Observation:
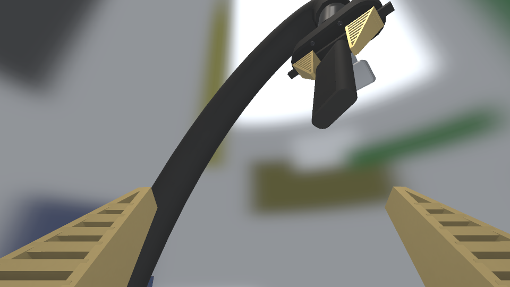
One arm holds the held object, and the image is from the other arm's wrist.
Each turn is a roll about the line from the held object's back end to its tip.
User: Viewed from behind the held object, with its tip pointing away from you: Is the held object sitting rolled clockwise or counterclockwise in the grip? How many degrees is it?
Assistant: Clockwise, 20.1°

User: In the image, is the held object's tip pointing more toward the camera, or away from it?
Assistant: Toward
